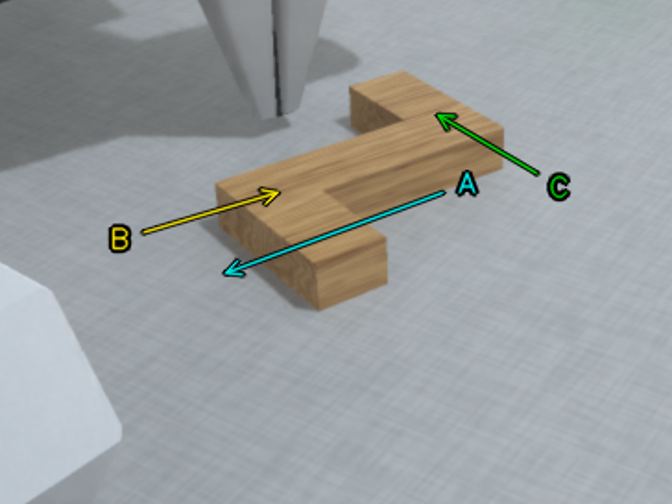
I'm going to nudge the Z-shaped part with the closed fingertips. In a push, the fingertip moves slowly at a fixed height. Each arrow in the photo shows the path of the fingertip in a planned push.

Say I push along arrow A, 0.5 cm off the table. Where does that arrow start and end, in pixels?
From (443, 192) to (226, 272)

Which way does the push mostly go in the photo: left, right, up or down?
left

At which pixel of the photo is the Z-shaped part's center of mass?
(366, 175)

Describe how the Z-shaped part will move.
It slides, and turns clockwise by about 20° (seen from above).
